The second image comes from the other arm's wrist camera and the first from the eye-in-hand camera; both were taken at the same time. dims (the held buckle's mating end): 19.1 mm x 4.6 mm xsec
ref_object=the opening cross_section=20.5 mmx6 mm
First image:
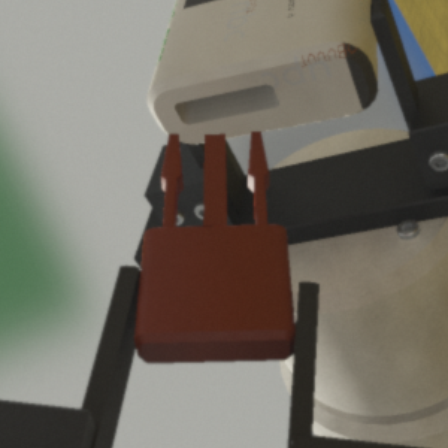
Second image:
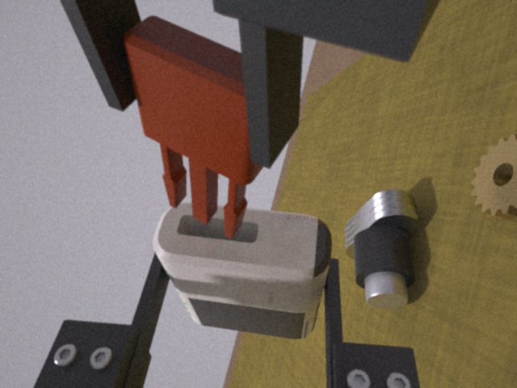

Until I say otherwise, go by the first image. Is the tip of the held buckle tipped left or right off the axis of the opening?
Left
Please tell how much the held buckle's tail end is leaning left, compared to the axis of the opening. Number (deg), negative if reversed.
-7
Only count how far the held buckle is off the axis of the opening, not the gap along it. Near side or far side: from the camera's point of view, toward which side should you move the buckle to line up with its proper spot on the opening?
Near side
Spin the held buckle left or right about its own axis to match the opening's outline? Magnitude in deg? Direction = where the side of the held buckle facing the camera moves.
Left, 20°
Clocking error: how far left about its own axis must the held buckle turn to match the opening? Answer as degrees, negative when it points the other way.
20
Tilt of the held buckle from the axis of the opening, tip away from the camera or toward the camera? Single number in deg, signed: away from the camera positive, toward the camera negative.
4
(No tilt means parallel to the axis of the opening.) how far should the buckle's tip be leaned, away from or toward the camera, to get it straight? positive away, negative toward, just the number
-4°
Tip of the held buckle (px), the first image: (215, 141)
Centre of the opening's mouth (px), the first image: (226, 105)
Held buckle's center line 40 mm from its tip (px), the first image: (215, 324)
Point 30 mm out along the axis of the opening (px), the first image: (203, 227)
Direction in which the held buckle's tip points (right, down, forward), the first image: [-0.01, -0.70, 0.71]
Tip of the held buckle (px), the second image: (205, 214)
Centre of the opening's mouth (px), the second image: (217, 228)
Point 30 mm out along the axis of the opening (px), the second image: (197, 147)
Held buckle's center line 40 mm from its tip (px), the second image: (201, 76)
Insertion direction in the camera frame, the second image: [0.04, 0.59, 0.81]
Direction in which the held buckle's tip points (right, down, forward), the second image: [-0.10, 0.56, 0.82]
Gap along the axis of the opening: 8.2 mm
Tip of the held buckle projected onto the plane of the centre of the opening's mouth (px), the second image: (210, 232)
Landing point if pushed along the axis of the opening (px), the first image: (221, 111)
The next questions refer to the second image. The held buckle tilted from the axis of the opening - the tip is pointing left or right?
Left
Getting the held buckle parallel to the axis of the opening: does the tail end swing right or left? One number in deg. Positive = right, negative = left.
-7
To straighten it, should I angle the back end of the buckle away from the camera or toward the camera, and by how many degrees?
Away from the camera, 4 degrees
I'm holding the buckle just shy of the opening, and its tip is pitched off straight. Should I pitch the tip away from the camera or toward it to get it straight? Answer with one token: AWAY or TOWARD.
TOWARD
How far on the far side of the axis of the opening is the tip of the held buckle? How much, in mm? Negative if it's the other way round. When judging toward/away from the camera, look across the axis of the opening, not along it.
-0.5
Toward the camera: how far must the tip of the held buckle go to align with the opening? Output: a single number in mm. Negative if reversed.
-0.5
